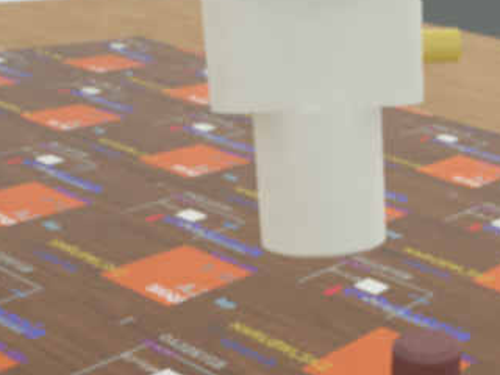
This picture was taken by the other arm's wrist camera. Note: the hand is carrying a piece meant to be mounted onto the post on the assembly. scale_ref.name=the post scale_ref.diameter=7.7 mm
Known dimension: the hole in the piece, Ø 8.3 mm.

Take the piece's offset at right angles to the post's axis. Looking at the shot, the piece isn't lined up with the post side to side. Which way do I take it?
Right
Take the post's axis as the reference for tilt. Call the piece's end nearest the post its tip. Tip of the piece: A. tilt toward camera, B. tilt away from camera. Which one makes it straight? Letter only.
B
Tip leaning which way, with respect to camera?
Toward the camera.
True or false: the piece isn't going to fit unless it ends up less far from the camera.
True
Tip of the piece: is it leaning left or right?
Right.
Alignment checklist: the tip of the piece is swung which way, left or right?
right
